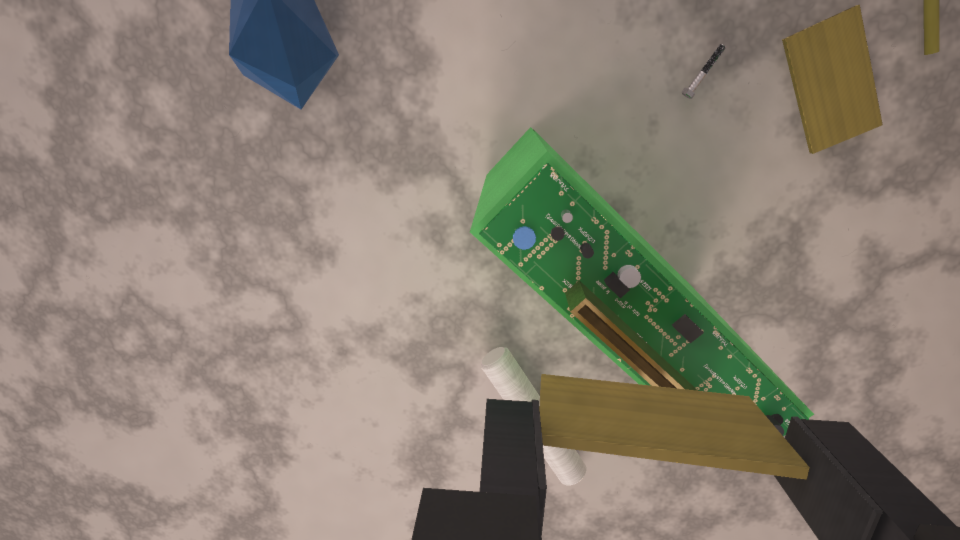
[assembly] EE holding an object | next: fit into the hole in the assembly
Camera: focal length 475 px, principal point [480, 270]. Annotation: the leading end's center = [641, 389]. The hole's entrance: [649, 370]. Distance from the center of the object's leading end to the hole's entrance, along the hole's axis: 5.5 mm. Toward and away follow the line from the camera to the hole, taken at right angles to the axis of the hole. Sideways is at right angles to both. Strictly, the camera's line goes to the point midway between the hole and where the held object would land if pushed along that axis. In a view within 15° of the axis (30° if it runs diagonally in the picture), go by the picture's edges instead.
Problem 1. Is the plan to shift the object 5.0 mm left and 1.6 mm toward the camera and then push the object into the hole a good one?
No. That move goes the wrong way. Swing the object's back end 9 degrees away from the camera, pivoting on its leading end. Turn it 41 degrees clockwise, as seen from its back end. Move the object 5.0 mm right and 1.6 mm toward the camera. Then push it straight in.
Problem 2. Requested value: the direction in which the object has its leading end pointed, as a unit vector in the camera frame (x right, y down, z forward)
[0.15, -0.21, 0.97]
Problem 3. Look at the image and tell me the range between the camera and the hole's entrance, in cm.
17.2 cm
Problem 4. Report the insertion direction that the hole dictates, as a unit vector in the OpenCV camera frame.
[0.06, -0.34, 0.94]
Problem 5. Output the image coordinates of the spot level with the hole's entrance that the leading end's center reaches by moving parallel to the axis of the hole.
[637, 379]
